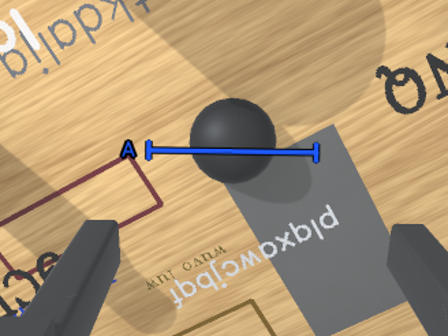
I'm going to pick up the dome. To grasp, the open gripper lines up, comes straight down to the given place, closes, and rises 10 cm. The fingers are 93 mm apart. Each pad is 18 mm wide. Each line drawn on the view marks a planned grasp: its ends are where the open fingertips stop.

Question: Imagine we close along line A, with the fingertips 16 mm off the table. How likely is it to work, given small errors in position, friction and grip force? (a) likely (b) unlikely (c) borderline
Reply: b
